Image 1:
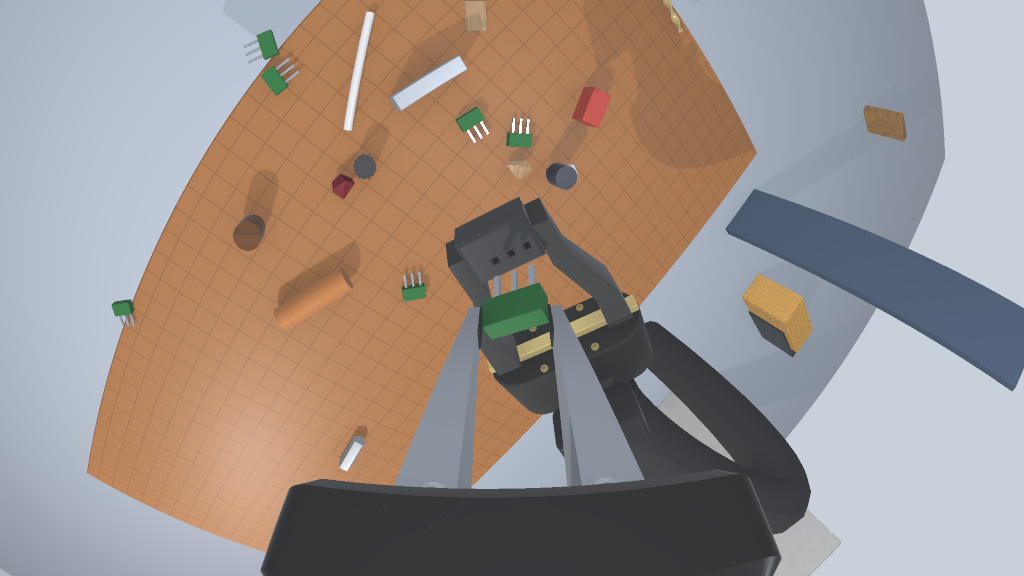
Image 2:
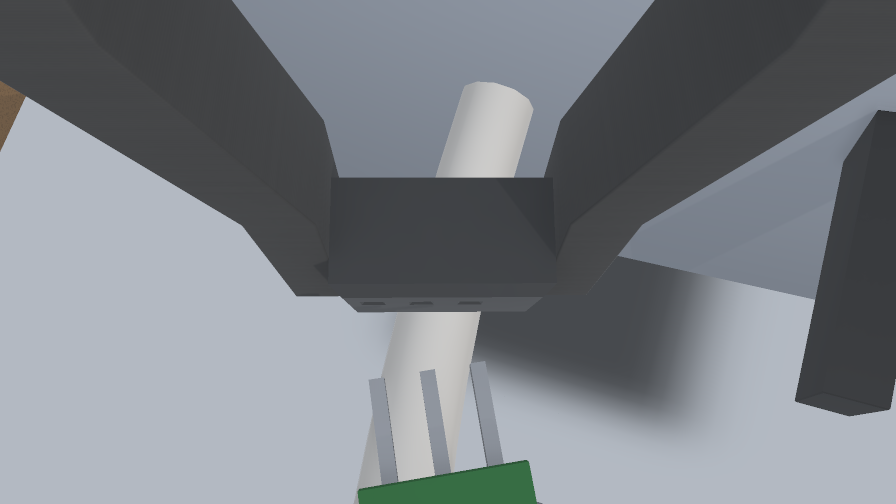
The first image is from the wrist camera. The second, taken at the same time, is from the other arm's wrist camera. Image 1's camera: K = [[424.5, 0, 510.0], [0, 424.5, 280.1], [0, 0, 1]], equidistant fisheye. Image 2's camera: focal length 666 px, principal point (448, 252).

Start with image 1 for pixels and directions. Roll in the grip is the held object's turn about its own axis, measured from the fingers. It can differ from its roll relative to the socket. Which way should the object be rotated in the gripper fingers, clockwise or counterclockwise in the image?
Clockwise

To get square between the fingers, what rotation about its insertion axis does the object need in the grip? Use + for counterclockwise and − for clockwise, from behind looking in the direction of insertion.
-23°

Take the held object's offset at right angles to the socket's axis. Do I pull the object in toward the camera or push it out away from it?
Pull it in toward the camera, 3.1 mm.

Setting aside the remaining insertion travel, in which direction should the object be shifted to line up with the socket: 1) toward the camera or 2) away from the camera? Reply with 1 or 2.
1

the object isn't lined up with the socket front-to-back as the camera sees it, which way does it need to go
forward, toward the camera

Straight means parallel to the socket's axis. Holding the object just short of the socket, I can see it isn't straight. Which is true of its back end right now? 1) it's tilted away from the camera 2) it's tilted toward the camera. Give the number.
1

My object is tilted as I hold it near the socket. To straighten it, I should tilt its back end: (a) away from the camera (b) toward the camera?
b

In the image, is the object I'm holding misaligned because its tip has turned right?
Yes

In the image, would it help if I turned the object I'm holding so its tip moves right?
No

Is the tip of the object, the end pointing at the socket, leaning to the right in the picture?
Yes
